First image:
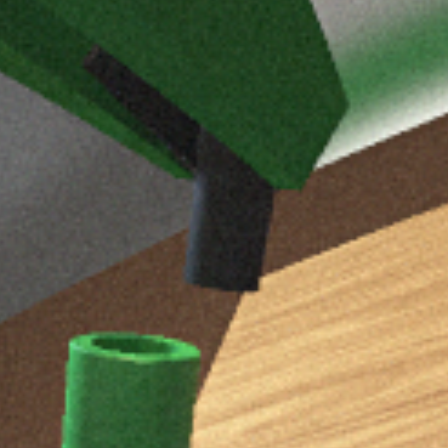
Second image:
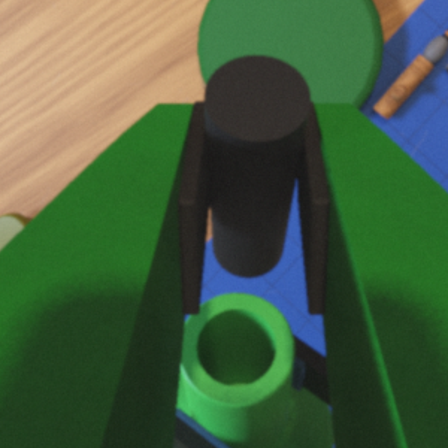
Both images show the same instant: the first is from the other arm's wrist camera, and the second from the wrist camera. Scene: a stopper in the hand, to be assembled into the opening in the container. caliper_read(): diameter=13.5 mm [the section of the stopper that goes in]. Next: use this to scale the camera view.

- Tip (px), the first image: (221, 285)
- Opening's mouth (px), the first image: (135, 345)
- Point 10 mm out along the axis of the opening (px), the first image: (141, 282)
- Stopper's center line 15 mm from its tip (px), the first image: (233, 196)
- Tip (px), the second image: (248, 245)
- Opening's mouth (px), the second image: (236, 346)
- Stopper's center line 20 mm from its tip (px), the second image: (251, 188)
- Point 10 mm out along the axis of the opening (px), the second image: (235, 326)
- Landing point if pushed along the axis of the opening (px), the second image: (248, 268)
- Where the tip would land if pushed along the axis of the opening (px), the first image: (214, 344)

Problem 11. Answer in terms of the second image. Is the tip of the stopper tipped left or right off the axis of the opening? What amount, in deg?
2° left

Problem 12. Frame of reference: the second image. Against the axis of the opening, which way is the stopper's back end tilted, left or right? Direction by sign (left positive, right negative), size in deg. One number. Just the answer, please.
-2

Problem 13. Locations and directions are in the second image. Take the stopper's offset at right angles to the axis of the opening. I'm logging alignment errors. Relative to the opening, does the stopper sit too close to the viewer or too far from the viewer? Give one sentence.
It sits too far from the viewer.

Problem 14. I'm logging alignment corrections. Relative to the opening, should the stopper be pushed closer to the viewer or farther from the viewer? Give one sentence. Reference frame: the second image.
It should be pushed closer to the viewer.

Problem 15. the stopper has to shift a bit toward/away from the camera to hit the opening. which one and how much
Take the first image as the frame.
toward, 8.3 mm

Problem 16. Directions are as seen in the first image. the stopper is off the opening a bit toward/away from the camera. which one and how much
away, 8.3 mm

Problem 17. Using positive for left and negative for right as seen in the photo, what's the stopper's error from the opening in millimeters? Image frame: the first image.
-12.7 mm

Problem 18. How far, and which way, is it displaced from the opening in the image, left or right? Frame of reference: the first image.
12.7 mm right
